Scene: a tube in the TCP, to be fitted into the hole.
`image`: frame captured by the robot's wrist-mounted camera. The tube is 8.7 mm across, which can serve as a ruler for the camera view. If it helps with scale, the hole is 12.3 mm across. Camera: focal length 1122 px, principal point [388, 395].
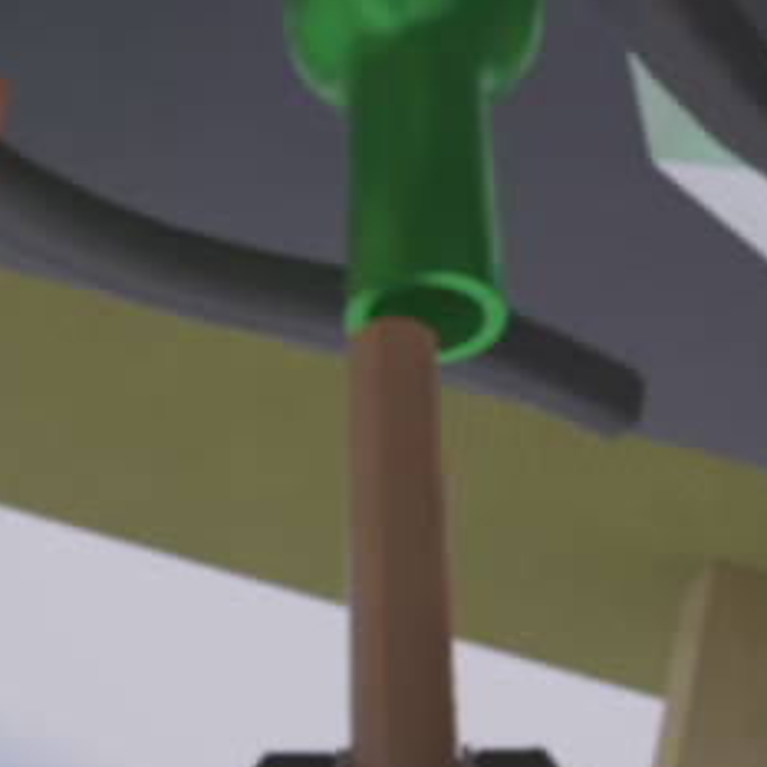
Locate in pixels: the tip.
[391, 344]
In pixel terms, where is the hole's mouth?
[425, 320]
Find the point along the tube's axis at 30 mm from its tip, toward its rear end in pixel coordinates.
[400, 641]
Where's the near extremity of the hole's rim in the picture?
[424, 284]
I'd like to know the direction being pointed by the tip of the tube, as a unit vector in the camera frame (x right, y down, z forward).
[-0.02, -0.84, 0.55]
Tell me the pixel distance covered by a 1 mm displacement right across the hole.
10.0
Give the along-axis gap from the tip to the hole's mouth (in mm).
4.1 mm
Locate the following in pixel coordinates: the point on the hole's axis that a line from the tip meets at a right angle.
[426, 355]
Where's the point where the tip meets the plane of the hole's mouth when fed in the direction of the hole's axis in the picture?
[390, 310]
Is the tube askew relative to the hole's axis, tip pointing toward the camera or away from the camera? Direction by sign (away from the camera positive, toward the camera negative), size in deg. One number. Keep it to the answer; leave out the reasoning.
2
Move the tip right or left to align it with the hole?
right
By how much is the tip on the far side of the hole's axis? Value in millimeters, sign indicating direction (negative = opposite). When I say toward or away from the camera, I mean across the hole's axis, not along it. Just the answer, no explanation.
-2.0
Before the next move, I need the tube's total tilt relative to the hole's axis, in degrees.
2 deg
